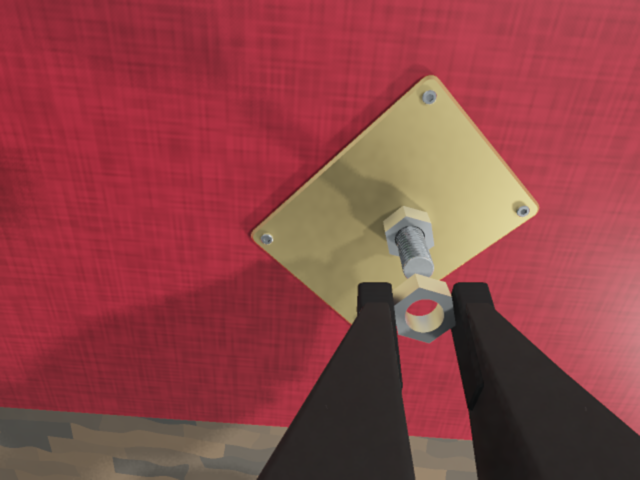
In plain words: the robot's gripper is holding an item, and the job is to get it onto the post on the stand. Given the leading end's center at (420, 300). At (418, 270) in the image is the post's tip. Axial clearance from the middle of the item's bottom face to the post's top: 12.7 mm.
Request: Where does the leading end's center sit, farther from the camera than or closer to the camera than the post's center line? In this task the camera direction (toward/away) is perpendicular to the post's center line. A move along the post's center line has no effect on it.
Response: Farther

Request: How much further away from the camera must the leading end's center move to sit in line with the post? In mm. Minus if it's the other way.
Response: -1.6

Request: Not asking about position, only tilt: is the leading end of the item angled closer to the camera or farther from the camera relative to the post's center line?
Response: Farther

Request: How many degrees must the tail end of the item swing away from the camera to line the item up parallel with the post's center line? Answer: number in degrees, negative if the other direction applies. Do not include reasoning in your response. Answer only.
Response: 7

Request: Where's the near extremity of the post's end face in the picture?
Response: (415, 257)

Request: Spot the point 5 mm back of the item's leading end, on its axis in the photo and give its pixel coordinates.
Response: (422, 309)

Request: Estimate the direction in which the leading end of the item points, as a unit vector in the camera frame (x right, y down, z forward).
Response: [0.06, -0.39, 0.92]

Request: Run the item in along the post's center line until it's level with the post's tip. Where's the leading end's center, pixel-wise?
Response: (413, 275)
